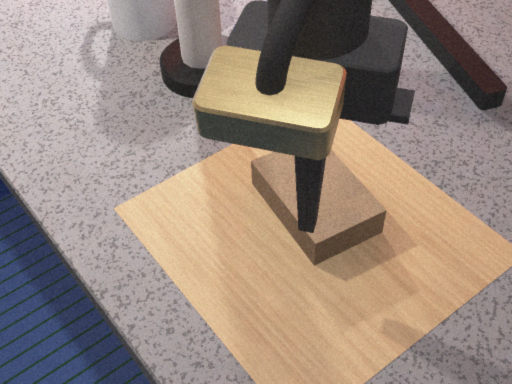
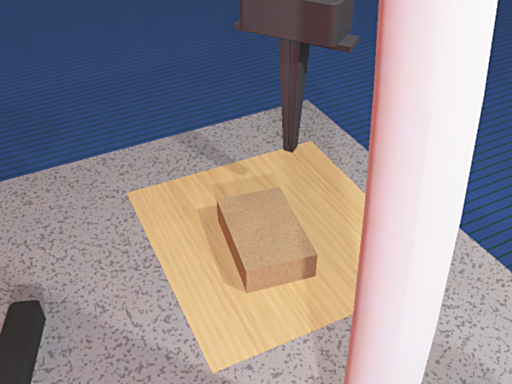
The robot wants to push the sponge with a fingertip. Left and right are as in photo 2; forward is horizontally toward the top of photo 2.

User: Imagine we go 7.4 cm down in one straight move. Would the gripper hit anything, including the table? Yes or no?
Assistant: Yes
